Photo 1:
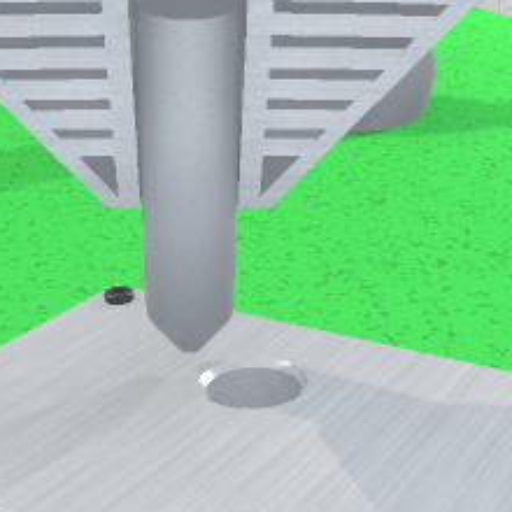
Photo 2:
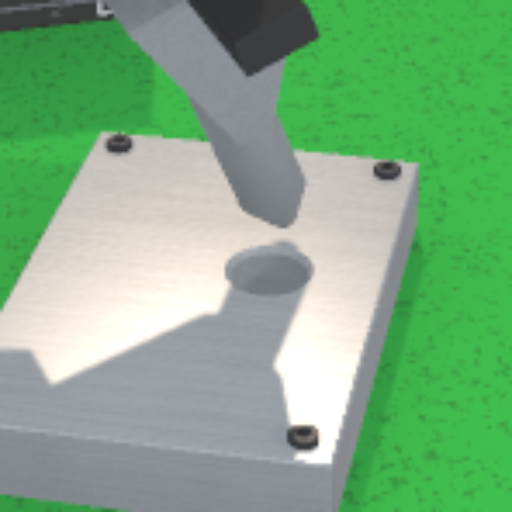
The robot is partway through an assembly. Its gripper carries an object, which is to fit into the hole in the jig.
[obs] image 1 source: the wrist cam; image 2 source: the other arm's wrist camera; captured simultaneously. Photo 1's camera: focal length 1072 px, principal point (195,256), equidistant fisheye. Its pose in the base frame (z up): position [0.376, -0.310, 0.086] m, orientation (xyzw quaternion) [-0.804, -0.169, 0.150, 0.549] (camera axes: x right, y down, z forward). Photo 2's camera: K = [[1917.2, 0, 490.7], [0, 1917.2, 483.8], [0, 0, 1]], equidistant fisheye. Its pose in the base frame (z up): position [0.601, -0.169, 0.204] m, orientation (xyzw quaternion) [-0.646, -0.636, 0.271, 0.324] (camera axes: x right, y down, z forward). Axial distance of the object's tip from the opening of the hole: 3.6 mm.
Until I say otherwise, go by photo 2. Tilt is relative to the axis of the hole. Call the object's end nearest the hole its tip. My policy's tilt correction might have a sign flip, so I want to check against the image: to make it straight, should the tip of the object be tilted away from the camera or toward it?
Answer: The tip should be tilted toward the camera.
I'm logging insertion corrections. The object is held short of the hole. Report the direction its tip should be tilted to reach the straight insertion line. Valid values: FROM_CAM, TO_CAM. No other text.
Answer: TO_CAM
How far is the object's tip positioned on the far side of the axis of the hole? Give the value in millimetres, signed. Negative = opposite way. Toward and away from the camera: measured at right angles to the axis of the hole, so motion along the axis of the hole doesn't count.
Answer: 11
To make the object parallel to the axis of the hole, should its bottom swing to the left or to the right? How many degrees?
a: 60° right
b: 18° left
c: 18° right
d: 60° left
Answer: b
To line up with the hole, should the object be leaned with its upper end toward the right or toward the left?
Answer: Its upper end should be leaned toward the right.
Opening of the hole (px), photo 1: (253,382)
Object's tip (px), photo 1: (190,342)
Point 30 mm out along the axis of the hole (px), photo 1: (245,183)
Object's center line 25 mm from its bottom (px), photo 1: (189,213)
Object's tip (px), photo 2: (285,219)
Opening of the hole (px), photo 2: (269,270)
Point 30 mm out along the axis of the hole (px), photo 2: (268,122)
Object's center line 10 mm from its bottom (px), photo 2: (267,181)
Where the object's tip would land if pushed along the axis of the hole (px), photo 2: (285,236)
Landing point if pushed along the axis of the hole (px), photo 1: (191,363)
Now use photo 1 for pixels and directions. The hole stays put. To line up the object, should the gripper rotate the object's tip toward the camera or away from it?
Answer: Rotate the tip 22° toward the camera.
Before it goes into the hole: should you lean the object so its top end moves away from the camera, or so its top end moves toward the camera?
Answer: away
